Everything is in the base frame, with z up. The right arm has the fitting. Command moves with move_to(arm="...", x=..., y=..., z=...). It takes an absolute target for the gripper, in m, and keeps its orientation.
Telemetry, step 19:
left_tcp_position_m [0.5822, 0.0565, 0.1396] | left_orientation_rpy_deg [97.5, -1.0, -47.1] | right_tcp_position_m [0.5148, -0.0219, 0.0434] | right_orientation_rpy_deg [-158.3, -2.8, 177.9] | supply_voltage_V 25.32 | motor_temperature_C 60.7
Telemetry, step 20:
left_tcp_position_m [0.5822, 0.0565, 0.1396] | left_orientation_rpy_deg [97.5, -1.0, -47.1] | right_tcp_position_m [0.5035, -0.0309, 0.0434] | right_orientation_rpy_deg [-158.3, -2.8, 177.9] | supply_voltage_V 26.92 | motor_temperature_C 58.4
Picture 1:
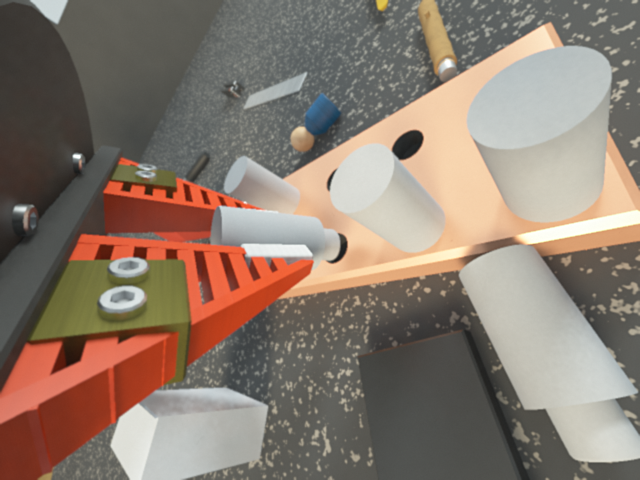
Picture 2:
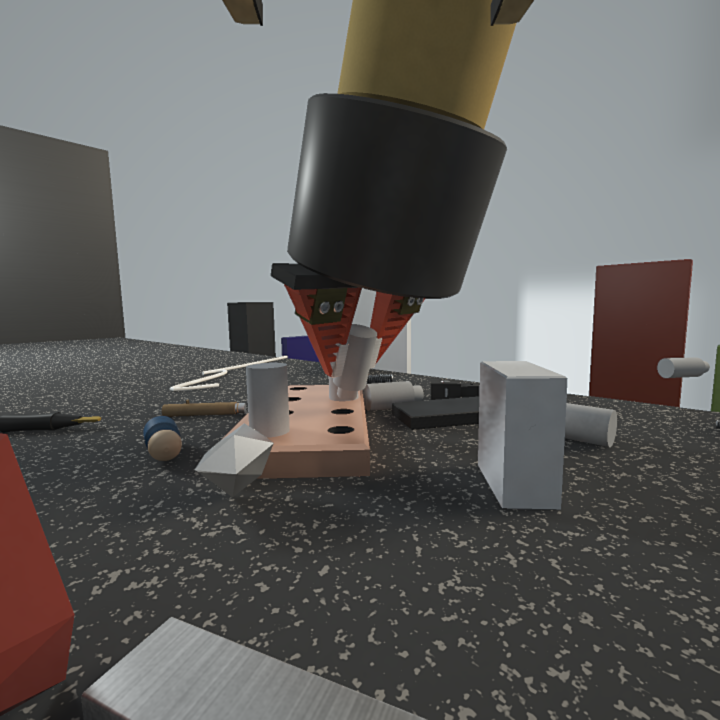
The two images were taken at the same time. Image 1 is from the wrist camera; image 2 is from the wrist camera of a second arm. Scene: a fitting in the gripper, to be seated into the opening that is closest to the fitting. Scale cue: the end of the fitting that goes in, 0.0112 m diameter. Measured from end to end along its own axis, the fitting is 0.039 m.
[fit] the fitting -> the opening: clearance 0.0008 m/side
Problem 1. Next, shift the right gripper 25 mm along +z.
move_to(arm="right", x=0.5035, y=-0.0309, z=0.0684)

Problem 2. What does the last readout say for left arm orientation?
[97.5, -1.0, -47.1]

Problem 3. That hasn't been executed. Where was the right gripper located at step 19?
[0.5148, -0.0219, 0.0434]
